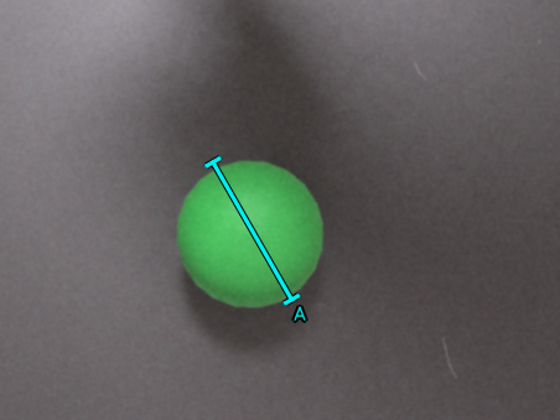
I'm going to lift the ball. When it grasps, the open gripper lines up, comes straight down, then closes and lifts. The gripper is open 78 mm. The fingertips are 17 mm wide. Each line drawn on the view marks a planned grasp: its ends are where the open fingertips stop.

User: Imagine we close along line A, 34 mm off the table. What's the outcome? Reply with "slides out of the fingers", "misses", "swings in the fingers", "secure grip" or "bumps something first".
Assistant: secure grip
